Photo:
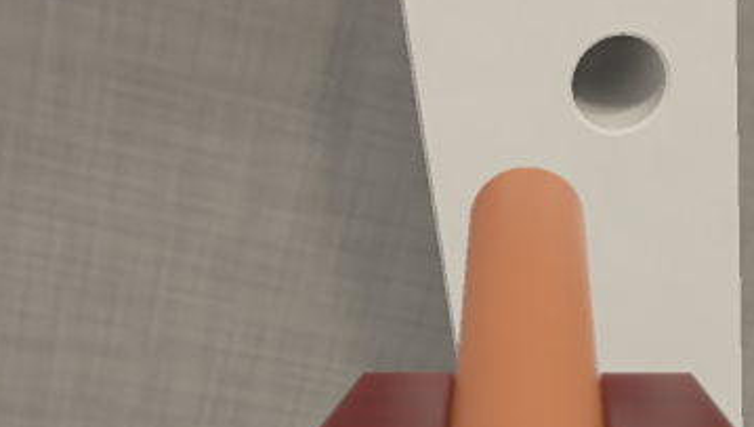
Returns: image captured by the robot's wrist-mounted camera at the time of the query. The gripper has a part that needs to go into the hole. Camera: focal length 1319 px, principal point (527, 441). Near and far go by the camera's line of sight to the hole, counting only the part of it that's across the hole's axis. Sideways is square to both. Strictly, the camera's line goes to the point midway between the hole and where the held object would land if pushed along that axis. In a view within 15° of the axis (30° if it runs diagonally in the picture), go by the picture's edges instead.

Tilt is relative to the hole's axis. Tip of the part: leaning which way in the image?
Right

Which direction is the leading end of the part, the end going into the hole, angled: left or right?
right

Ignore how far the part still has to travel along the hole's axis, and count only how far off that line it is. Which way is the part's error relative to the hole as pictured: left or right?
Left

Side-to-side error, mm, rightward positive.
-15.6 mm
